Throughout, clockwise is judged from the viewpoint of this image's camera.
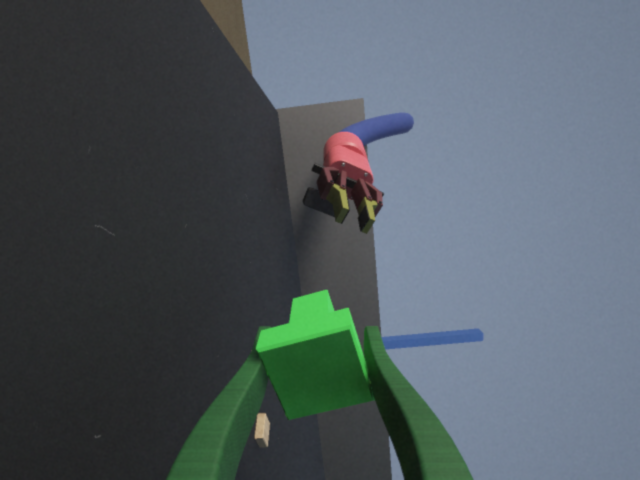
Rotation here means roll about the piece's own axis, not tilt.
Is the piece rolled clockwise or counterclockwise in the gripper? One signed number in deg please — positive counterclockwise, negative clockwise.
17
